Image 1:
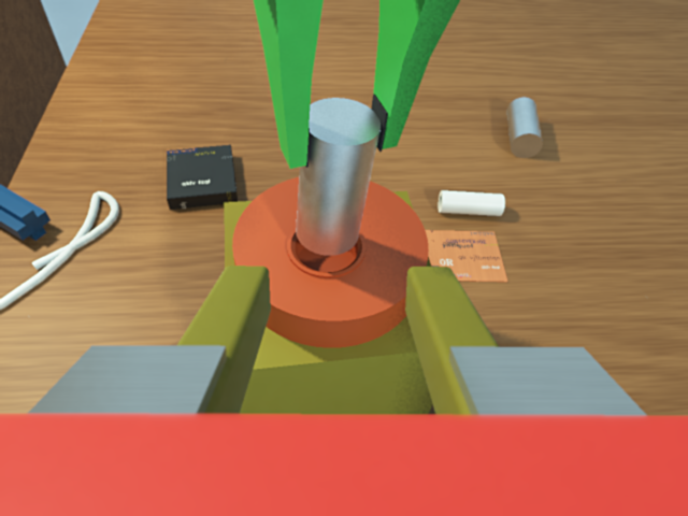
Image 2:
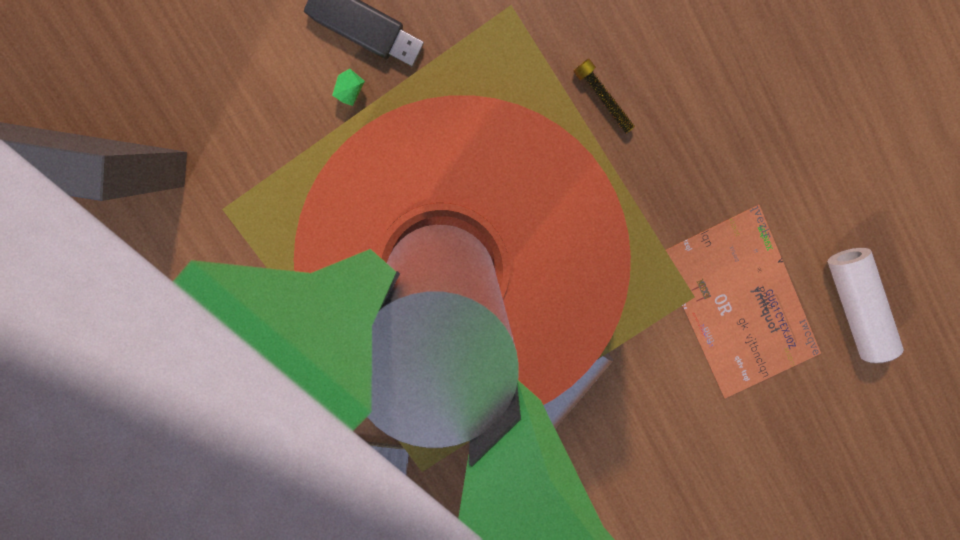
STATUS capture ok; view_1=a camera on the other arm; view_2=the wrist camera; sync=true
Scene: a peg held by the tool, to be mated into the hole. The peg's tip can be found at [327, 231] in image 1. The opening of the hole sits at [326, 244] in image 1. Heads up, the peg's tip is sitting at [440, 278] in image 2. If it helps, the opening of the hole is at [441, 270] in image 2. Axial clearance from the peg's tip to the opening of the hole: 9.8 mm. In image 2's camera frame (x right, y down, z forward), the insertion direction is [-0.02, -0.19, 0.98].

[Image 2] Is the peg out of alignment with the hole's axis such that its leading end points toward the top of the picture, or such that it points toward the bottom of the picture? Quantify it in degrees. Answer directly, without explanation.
up, 3.1 degrees
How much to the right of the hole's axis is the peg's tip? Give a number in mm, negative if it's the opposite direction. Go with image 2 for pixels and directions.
-0.1
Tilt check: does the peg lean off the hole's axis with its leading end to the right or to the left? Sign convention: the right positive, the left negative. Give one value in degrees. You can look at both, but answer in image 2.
-1.5
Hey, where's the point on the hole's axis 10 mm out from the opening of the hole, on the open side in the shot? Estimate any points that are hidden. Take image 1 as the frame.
[327, 230]
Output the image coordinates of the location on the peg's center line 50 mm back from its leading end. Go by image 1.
[338, 145]
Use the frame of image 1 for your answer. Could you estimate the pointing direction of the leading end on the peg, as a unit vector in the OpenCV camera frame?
[-0.11, 0.63, 0.77]
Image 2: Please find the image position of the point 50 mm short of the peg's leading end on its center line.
[436, 347]
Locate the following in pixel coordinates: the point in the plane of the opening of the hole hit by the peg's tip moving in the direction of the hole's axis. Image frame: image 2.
[441, 271]
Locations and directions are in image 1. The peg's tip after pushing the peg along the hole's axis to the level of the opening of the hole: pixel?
[326, 245]
